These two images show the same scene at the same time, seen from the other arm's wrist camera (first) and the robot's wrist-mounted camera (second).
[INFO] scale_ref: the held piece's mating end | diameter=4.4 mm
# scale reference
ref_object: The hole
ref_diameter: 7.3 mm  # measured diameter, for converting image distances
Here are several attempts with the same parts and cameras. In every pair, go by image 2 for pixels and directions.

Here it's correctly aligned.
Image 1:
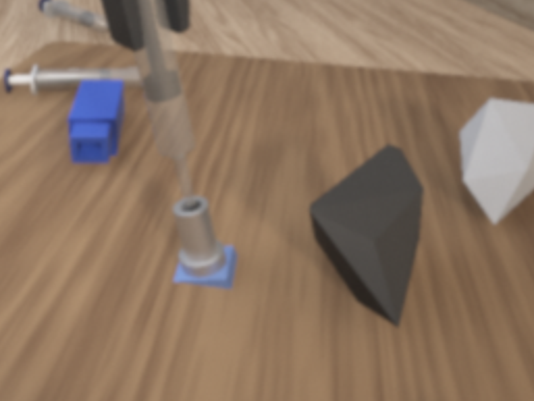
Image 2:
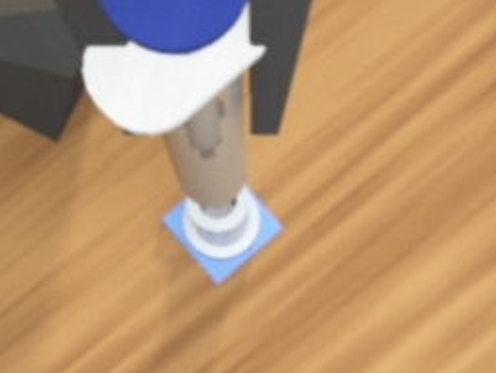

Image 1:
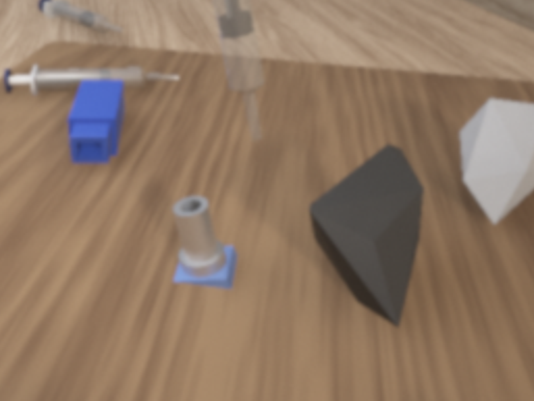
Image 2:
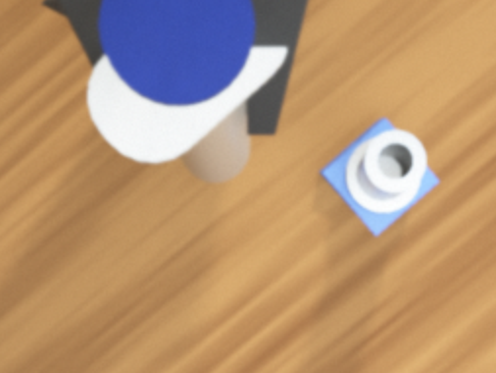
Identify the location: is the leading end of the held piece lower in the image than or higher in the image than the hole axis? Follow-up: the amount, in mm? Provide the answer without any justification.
2 mm lower
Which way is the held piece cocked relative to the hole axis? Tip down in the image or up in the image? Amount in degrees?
1.0° up
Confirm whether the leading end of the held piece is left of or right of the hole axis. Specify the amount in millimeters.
34 mm left
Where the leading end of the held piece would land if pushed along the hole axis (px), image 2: (221, 170)
